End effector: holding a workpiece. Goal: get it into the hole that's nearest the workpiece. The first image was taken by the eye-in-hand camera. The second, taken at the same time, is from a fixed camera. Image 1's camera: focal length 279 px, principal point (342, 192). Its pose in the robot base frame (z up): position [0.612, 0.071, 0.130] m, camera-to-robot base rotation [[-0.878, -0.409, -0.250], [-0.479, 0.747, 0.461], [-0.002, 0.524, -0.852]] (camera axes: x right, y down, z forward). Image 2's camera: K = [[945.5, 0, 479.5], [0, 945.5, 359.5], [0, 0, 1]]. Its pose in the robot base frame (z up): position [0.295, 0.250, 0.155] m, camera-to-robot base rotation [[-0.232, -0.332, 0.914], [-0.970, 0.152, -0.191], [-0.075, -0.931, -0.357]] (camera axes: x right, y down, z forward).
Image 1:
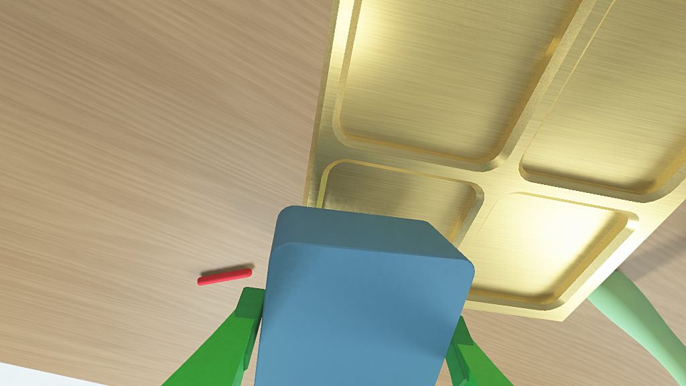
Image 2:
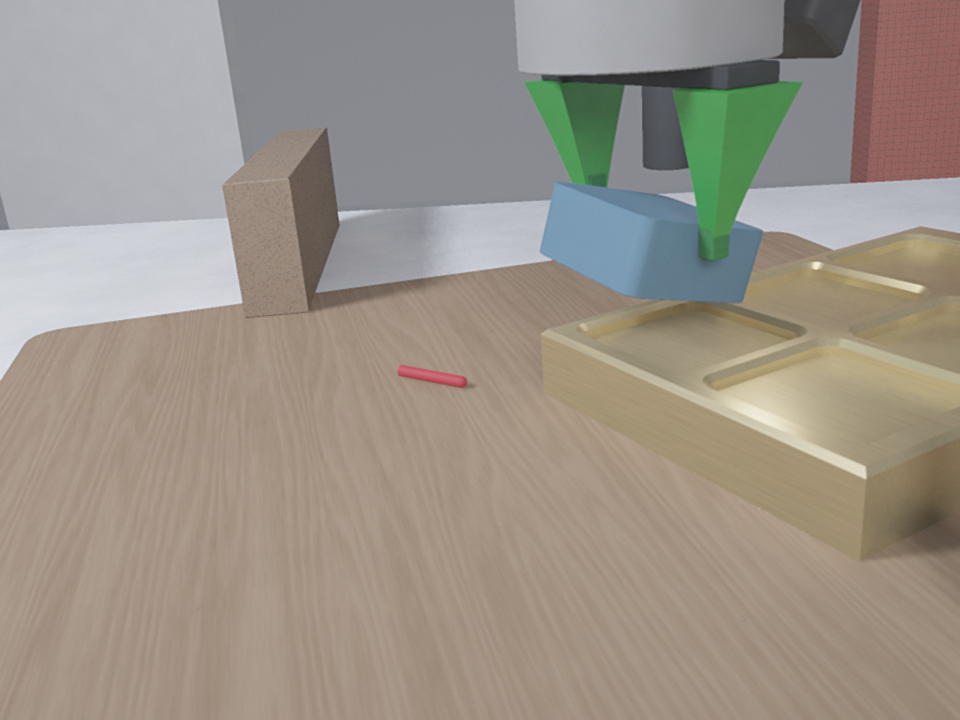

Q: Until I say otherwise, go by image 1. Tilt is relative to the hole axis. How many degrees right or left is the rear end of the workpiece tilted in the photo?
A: 10° right.
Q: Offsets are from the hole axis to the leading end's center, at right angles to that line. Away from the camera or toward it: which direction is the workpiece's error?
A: Away from the camera.
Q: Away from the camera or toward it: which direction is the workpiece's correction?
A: Toward the camera.
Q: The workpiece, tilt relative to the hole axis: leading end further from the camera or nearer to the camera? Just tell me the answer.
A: further
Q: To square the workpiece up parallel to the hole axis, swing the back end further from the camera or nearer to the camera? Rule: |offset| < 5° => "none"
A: further
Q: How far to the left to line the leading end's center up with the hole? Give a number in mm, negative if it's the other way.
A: -15.9
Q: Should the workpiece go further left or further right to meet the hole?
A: right
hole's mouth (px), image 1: (387, 236)
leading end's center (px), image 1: (347, 282)
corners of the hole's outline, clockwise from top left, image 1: (330, 161), (484, 189), (429, 291), (308, 275)
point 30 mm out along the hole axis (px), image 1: (401, 306)
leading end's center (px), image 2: (639, 276)
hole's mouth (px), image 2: (688, 329)
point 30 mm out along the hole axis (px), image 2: (688, 239)
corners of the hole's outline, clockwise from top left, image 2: (574, 327), (693, 294), (809, 330), (681, 372)
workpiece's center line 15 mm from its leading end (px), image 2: (650, 232)
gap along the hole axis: 16.7 mm
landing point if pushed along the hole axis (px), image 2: (639, 325)
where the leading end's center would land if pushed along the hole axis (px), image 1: (346, 248)
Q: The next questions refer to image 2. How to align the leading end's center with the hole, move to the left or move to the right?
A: right
